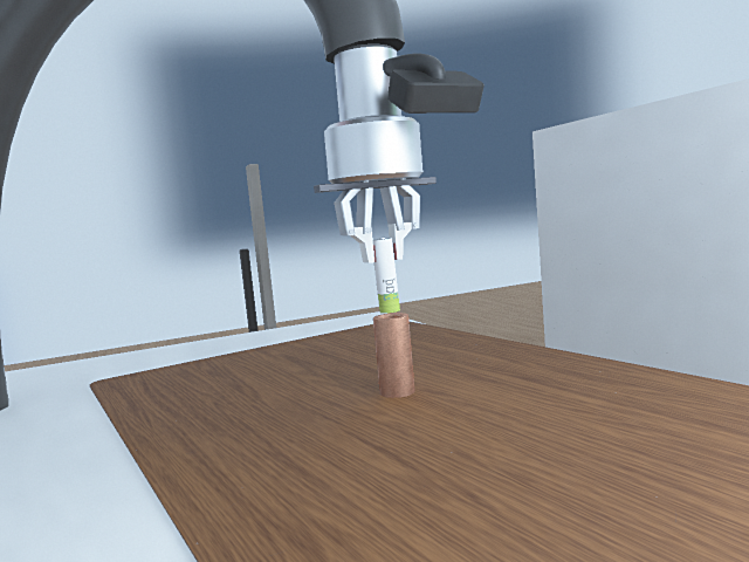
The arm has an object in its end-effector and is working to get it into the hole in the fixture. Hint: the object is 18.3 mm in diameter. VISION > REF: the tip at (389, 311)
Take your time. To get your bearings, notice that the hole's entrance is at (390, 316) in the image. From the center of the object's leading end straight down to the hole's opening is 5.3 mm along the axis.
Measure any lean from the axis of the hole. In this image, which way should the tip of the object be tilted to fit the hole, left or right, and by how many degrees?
Left, 2 degrees
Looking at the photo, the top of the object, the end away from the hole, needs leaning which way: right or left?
right
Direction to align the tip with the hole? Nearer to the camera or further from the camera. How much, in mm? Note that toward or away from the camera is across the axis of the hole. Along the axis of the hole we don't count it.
Hard to tell from this view: somewhere between 15.0 mm nearer and 10.0 mm further. I'd look again from closer, or from another side.
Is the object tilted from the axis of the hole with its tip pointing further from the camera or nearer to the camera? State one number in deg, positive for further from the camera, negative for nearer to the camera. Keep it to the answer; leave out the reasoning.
1
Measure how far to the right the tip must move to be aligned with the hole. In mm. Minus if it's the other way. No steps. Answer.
0.2
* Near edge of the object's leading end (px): (390, 313)
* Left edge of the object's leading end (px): (379, 312)
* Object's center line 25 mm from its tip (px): (386, 283)
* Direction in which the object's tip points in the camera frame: [0.12, 0.99, 0.12]
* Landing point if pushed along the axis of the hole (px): (390, 317)
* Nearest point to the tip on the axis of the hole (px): (390, 310)
